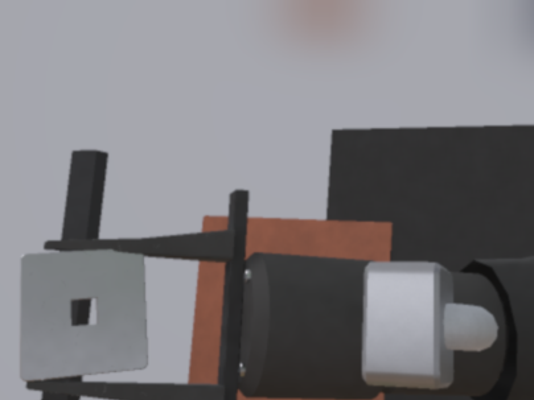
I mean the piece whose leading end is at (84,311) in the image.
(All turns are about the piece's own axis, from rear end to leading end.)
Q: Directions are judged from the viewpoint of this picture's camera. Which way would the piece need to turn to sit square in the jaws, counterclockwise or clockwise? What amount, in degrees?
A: Clockwise, 7°
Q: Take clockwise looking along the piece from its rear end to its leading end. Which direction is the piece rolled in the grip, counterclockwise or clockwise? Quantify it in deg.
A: Clockwise, 7°
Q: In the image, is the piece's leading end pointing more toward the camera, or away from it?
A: Toward
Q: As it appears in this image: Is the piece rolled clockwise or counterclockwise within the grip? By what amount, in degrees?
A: Counterclockwise, 7°
